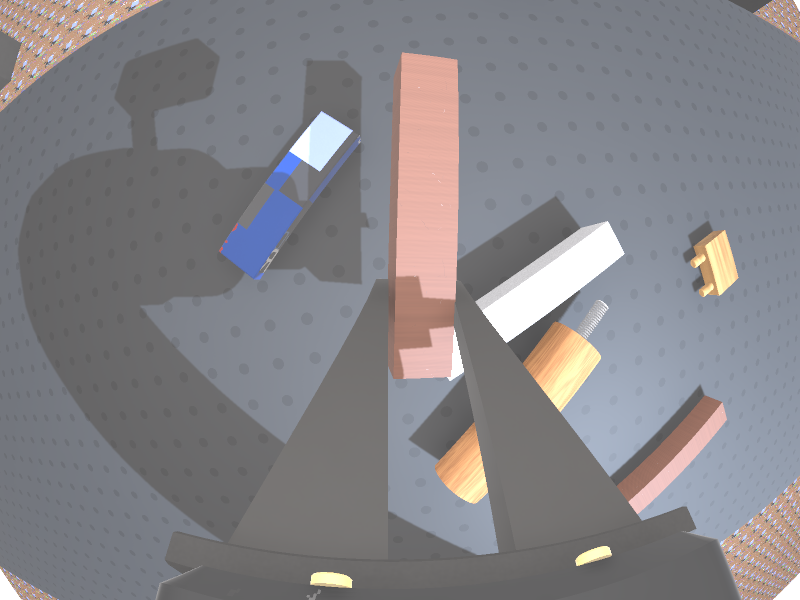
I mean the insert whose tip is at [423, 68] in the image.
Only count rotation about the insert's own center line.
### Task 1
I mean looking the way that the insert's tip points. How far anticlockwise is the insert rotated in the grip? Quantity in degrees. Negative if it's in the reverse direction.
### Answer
-7
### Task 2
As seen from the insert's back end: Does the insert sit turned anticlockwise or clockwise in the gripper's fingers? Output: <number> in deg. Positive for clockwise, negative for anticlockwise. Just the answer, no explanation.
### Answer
7
